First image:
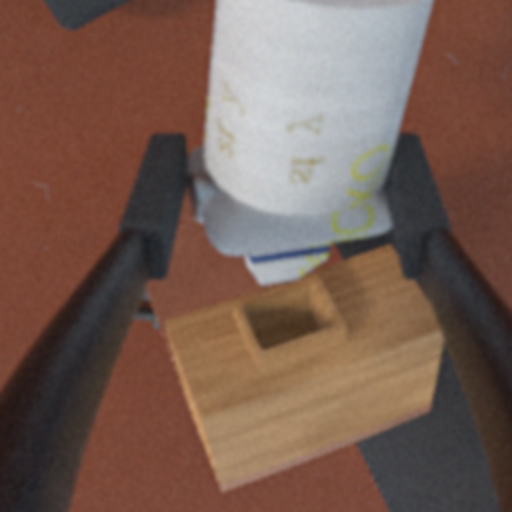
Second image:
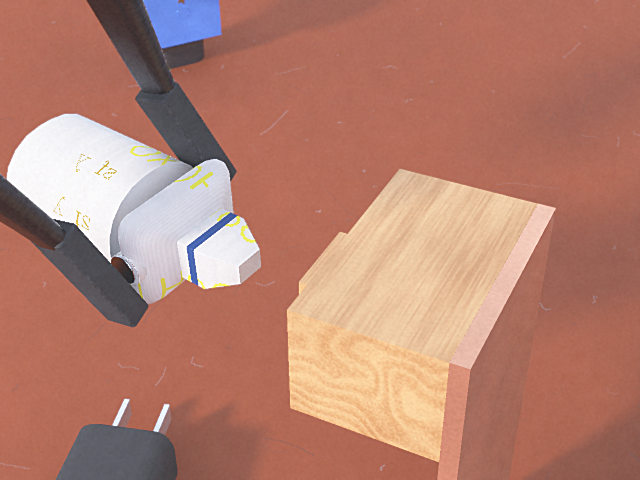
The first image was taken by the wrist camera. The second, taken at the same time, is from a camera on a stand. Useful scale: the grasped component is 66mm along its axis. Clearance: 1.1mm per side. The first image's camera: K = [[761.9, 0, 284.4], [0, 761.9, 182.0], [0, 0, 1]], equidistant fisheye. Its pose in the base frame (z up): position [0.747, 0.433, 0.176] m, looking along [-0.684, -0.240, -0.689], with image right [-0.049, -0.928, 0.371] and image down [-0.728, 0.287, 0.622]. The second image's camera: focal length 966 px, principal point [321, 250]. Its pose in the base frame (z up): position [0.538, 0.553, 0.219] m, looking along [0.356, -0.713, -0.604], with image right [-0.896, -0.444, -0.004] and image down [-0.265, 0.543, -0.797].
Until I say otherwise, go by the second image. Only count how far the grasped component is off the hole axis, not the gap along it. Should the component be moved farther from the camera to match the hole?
Yes

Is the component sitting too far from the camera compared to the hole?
No

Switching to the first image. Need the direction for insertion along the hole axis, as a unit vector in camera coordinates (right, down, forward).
[0.05, 0.73, 0.68]

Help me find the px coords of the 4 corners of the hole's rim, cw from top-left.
[240, 305], [313, 280], [338, 324], [261, 351]

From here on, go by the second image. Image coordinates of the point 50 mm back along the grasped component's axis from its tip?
[99, 191]

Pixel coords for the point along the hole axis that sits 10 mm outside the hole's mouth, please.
[281, 272]

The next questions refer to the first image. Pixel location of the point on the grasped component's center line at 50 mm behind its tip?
[314, 56]

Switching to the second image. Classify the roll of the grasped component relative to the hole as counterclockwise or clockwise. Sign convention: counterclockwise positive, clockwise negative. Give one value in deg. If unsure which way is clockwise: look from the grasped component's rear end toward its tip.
-3

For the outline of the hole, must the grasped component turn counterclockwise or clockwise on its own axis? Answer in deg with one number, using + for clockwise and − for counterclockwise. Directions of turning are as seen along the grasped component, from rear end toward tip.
-3

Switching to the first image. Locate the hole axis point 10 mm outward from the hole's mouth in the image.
[286, 286]

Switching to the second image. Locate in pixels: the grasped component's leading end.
[250, 266]

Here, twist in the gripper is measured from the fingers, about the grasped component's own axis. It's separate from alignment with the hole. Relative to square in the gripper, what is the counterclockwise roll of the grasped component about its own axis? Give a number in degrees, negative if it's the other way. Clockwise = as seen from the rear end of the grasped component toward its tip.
19

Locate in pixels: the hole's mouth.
[320, 284]

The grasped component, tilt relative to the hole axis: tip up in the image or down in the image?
Down

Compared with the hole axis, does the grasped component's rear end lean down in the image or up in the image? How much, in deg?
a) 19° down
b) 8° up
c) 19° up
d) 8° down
b

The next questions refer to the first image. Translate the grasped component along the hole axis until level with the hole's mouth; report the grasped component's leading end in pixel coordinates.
[280, 321]

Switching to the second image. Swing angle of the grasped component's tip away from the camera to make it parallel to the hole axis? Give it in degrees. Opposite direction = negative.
7

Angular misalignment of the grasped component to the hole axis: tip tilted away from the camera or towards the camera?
Towards

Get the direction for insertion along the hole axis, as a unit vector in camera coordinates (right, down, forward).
[0.90, 0.26, -0.36]

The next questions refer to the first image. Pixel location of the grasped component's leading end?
[275, 271]

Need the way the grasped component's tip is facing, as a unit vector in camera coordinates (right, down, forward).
[-0.13, 0.76, 0.64]

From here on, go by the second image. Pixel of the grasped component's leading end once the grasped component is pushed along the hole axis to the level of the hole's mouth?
[315, 287]

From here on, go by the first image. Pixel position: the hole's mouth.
[288, 315]

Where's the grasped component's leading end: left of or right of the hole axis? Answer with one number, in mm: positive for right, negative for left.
-2

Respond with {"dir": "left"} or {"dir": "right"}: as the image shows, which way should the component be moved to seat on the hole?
{"dir": "right"}
